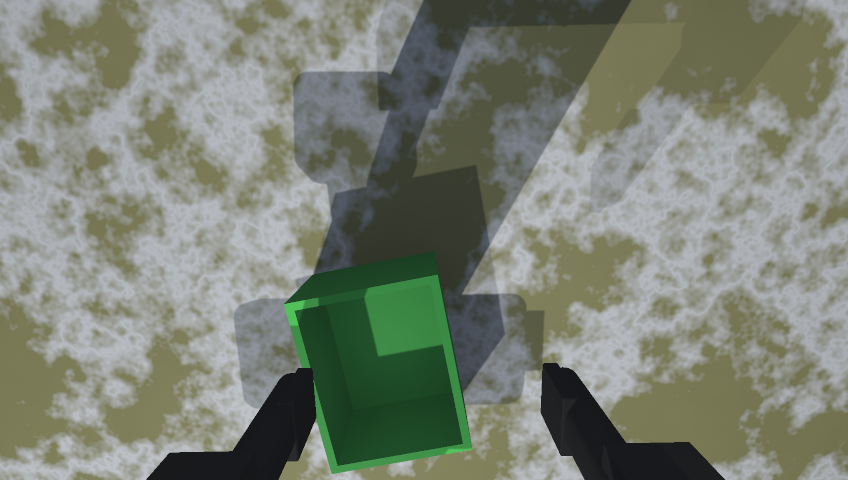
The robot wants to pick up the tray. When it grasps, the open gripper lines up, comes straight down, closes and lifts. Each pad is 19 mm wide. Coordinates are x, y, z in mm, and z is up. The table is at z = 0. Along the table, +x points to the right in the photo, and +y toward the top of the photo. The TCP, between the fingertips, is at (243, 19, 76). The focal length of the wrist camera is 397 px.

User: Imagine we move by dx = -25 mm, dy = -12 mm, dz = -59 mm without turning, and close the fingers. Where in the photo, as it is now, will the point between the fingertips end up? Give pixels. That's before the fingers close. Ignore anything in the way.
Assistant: (381, 350)

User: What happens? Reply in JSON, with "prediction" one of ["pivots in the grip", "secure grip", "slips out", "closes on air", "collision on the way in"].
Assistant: {"prediction": "secure grip"}

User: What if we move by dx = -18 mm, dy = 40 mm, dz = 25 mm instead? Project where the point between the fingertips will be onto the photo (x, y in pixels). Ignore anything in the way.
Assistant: (371, 319)

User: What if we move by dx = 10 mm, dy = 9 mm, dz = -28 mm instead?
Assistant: (449, 338)

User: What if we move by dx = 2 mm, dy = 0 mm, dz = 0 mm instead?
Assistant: (432, 390)

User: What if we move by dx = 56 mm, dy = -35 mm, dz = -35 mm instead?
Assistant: (539, 413)

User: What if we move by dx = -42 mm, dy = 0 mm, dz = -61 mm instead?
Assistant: (349, 327)
